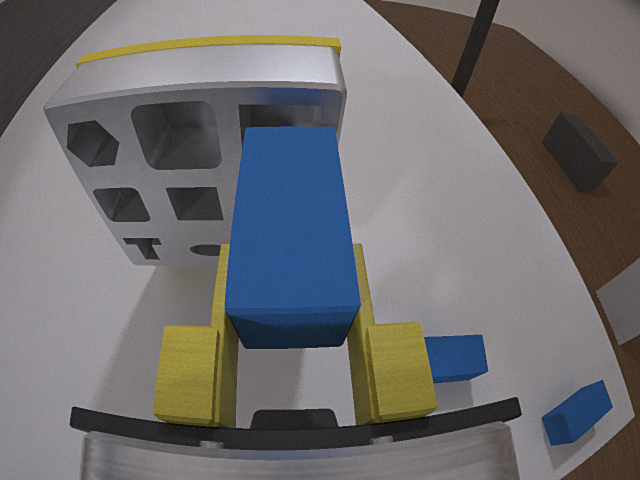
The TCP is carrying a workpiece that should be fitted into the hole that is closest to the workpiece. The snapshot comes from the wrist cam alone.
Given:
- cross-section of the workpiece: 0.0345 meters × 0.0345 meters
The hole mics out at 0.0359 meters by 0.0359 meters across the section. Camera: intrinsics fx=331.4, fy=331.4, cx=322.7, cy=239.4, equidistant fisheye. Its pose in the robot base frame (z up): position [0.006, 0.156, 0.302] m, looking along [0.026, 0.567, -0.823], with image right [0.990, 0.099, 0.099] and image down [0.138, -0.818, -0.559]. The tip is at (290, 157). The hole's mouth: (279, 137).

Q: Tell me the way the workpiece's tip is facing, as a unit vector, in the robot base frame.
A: [-0.17, 0.99, -0.01]
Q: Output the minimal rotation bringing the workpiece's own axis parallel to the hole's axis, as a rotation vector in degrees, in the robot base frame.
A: [1, 0, -1]
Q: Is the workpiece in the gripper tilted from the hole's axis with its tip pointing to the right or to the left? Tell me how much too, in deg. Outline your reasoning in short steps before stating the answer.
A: Tip at (290, 157)
50 mm back along its center line: (291, 259)
If it were straight, that would be at (289, 260)
The difference has a component of 1.9 px to the right
At about 3.02 px/mm, that's 1.9 / 3.02 = 0.6 mm
Its tail end leans asin(0.6 / 50) = 1° that way, so its tip points to the left
=> Left, 1 degree
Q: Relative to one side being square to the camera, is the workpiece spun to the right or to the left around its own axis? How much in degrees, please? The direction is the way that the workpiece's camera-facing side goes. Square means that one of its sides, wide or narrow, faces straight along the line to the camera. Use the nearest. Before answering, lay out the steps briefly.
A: Across its tip, its midline runs from (252, 158) to (327, 157)
Square to the camera, that would run from (252, 158) to (327, 157)
So it's rolled about 0°
=> 0 degrees
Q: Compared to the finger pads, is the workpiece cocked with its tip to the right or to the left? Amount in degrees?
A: Left, 1 degree
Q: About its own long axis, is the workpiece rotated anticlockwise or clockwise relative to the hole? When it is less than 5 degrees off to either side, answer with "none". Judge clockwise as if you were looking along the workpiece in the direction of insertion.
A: none
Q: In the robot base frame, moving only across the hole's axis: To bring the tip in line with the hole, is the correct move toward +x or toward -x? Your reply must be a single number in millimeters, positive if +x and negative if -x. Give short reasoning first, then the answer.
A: Move to the right ≈ -5.0 mm, along [0.99, 0.16, -0.01]
Move further from the camera ≈ 1.6 mm, along [-0.01, 0.00, -1.00]
x: -5.0 × 0.99 + 1.6 × -0.01 = -5.0 mm
=> -5.0
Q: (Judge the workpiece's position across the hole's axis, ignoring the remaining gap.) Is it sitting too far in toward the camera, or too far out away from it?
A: Too far in toward the camera
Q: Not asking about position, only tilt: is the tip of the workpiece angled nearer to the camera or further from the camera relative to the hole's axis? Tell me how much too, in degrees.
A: Further, 1 degree
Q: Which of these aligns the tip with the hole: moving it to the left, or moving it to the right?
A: Left
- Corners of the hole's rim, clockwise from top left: (238, 104), (322, 106), (315, 165), (243, 164)
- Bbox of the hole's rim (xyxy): [238, 104, 322, 165]
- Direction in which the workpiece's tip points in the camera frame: [-0.07, -0.82, 0.56]
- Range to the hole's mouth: 15.5 cm
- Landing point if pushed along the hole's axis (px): (290, 134)
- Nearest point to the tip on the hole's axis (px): (278, 160)
